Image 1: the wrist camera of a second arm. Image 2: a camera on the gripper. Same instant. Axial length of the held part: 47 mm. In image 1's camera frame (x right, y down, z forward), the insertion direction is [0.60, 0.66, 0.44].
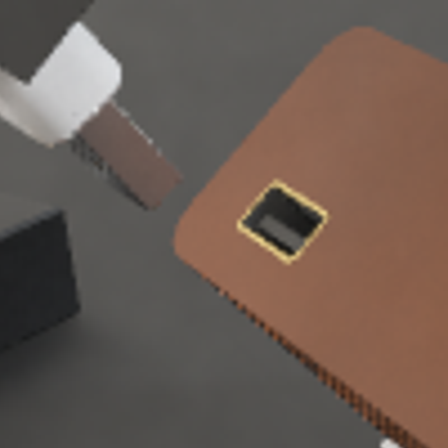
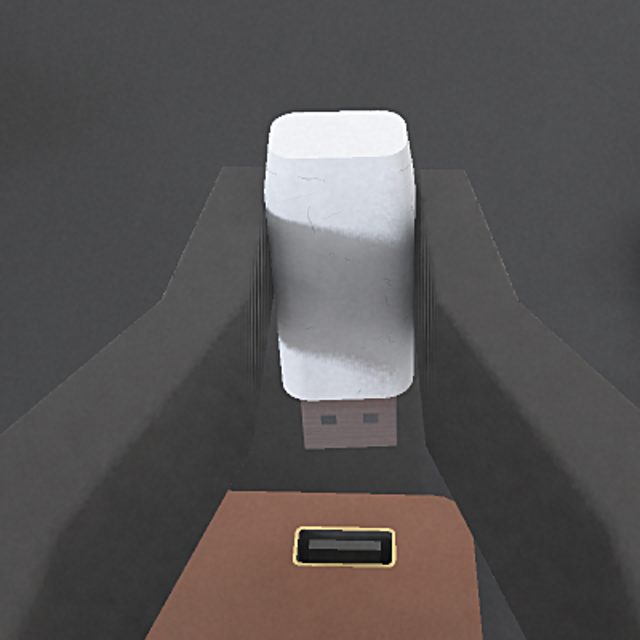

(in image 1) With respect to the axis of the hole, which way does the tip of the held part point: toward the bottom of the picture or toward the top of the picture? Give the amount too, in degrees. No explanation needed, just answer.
Down, 4.9 deg

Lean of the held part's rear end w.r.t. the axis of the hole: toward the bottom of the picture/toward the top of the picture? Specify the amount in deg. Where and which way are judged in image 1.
Up, 4.9 deg

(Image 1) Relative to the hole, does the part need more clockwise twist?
Yes.

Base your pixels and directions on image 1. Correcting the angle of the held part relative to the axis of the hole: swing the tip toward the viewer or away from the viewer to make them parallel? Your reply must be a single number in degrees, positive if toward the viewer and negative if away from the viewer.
2.7

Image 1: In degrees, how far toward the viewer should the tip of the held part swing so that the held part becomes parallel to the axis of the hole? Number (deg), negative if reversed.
2.7

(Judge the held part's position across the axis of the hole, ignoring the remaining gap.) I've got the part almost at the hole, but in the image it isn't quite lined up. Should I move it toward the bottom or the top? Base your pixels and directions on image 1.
top
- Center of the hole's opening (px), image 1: (282, 221)
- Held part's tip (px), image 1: (141, 178)
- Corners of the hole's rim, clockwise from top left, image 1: (273, 183), (327, 217), (292, 260), (240, 224)
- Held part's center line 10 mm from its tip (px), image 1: (76, 109)
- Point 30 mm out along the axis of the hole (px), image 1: (70, 29)
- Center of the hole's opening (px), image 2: (344, 546)
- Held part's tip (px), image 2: (351, 434)
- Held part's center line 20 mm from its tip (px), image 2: (346, 324)
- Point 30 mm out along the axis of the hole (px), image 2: (350, 376)
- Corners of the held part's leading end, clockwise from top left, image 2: (306, 422), (396, 418), (397, 446), (304, 450)
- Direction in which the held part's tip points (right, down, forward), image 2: [-0.01, 0.85, 0.53]
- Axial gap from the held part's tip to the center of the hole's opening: 14.4 mm
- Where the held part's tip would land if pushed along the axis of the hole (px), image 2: (348, 510)
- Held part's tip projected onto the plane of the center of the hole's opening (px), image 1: (242, 267)
